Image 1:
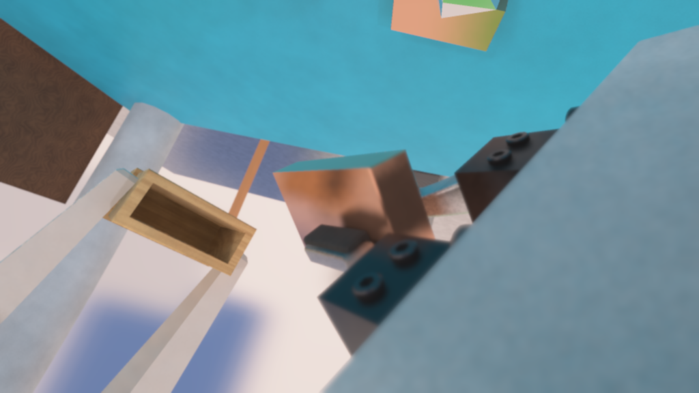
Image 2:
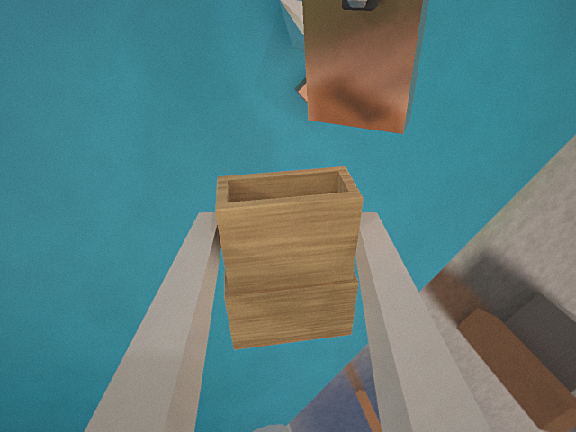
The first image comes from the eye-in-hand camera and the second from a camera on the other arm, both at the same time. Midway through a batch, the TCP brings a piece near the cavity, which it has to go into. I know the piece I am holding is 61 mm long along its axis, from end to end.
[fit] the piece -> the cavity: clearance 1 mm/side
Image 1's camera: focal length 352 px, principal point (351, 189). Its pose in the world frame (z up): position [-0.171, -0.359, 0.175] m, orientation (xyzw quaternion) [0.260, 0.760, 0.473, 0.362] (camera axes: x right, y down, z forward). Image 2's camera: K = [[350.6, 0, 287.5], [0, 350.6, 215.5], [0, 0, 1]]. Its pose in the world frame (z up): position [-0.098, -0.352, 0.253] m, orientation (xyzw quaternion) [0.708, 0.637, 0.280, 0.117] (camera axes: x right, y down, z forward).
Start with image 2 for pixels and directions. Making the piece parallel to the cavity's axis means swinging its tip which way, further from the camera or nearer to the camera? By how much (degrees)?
nearer, 6.1 degrees

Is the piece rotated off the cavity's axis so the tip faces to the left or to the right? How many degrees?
right, 3.2 degrees

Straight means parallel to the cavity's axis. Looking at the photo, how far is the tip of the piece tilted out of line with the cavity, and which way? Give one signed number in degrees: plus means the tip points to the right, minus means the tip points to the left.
3.2°

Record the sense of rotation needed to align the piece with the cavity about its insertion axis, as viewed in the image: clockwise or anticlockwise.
anticlockwise

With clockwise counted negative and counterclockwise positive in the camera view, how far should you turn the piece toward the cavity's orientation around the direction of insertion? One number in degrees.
+34.3°

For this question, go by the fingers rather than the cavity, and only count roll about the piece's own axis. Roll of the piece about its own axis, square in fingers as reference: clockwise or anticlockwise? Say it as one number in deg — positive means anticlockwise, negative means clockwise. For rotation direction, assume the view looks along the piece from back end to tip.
-6.6

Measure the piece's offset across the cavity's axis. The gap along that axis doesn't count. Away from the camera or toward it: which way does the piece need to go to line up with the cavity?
toward
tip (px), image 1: (301, 207)
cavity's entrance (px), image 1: (192, 225)
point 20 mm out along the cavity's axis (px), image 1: (209, 231)
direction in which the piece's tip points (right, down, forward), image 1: [-0.49, -0.03, 0.87]
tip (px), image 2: (358, 120)
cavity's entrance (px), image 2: (286, 185)
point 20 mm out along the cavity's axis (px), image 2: (284, 116)
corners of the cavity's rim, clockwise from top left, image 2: (227, 180), (338, 171), (348, 191), (227, 202)
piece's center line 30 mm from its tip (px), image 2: (363, 16)
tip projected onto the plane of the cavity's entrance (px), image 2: (355, 146)
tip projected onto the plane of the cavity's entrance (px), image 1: (290, 206)
